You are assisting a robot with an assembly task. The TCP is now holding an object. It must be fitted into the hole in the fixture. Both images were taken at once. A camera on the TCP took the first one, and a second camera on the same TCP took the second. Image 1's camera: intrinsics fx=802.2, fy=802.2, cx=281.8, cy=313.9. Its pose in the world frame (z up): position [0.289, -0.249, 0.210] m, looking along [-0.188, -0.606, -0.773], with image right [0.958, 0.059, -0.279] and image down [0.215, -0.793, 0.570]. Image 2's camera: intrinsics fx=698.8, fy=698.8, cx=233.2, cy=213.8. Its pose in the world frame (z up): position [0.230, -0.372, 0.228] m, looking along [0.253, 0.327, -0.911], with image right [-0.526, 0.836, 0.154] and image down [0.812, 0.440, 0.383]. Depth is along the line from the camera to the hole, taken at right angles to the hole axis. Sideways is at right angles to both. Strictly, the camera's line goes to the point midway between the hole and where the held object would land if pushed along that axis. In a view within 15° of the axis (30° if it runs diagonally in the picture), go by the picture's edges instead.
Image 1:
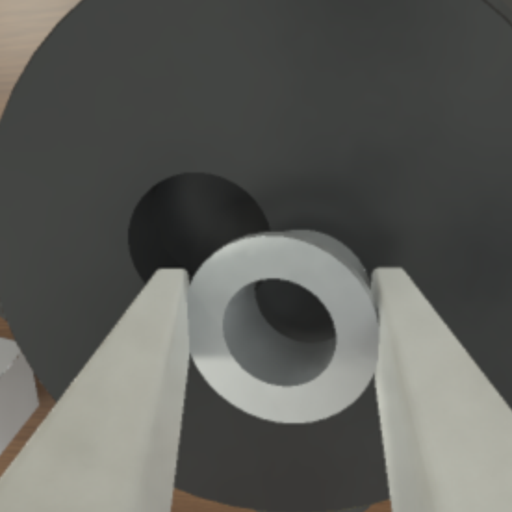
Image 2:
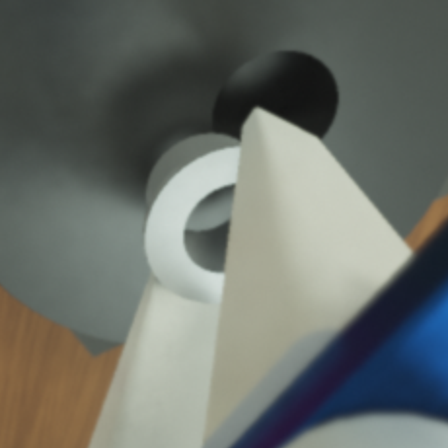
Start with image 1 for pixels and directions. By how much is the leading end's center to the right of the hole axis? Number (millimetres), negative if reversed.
+21

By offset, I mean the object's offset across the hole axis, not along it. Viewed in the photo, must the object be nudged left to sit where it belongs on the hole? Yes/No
Yes

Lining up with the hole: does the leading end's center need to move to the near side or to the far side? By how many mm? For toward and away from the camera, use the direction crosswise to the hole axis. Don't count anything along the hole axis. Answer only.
0 mm

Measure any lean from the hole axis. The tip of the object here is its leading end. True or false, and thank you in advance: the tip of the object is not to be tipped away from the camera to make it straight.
False

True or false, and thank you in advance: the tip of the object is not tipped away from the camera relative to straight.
True

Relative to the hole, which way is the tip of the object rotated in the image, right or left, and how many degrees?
Right, 9.7 degrees

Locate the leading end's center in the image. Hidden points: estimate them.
(305, 294)

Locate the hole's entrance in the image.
(199, 244)

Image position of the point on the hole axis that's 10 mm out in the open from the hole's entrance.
(188, 262)

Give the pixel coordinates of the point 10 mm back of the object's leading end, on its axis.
(290, 316)

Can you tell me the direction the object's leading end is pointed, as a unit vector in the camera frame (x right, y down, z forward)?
[0.27, -0.39, 0.88]

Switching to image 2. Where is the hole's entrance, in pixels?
(276, 112)

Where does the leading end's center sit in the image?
(204, 189)

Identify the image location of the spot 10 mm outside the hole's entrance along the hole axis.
(292, 138)

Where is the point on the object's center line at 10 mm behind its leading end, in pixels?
(220, 212)

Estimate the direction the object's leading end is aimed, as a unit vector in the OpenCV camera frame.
[-0.33, -0.46, 0.82]

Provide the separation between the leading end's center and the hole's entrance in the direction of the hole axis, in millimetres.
4

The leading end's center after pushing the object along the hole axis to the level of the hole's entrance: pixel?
(200, 178)

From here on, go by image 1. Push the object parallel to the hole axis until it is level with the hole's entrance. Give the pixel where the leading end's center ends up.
(306, 286)

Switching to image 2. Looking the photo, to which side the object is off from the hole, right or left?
Left

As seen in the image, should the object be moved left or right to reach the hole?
Right
